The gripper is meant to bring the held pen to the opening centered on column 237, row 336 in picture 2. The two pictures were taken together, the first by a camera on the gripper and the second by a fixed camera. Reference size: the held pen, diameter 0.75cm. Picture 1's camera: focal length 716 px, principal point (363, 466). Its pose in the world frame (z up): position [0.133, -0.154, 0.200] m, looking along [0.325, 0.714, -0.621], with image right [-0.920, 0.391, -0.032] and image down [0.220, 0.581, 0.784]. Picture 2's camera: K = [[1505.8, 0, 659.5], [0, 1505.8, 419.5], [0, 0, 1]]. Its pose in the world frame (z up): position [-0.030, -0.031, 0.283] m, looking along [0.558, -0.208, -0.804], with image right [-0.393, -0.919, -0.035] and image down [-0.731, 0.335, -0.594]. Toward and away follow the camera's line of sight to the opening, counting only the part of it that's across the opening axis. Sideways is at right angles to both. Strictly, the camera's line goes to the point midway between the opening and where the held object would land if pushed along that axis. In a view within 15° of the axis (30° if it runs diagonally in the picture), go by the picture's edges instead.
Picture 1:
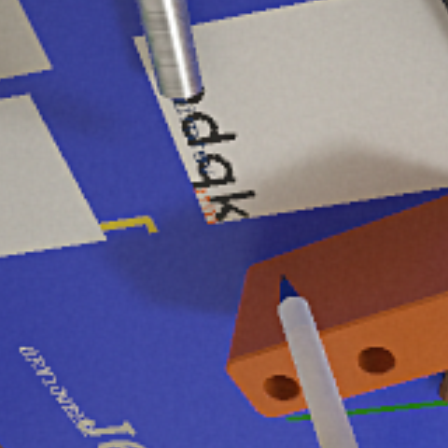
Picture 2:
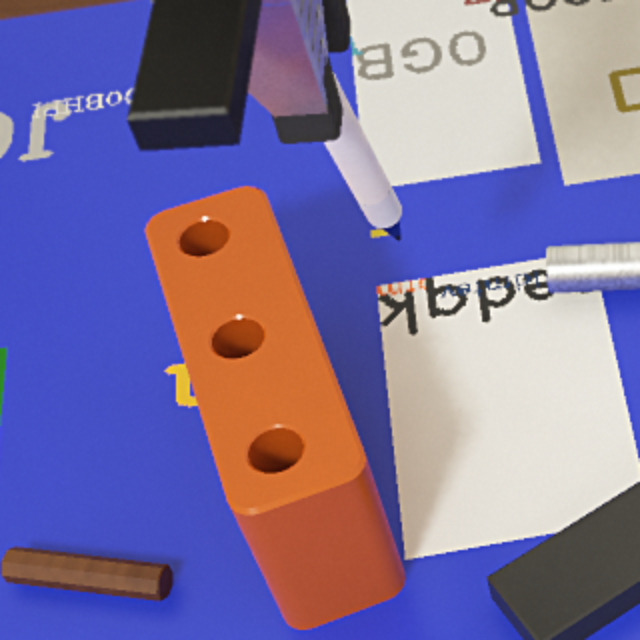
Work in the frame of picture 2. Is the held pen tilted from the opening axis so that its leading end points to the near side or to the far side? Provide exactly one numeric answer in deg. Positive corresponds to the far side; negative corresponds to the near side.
16
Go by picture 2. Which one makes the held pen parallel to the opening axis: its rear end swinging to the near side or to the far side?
far side
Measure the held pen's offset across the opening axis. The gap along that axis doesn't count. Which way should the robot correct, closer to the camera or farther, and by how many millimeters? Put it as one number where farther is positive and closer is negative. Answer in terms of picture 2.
-11.6 mm
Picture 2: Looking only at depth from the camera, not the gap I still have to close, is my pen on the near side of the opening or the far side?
It's on the far side.
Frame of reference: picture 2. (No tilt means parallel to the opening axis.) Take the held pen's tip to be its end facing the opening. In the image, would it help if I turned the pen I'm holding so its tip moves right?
No
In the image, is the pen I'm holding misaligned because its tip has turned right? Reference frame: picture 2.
Yes
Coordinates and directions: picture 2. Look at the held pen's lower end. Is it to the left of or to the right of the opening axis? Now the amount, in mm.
right, 38.0 mm
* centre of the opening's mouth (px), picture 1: (375, 361)
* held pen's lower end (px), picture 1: (282, 275)
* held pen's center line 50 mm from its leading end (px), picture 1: (330, 420)
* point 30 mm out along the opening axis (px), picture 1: (373, 440)
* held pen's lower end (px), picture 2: (399, 239)
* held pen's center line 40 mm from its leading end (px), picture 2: (349, 147)
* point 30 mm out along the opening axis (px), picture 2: (196, 236)
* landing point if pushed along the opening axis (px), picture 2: (400, 246)
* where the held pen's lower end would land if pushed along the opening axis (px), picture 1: (283, 270)
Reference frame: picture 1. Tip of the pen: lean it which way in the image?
Right
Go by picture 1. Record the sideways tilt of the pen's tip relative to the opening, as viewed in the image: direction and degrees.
Left, 18°
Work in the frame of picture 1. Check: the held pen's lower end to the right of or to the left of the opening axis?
left
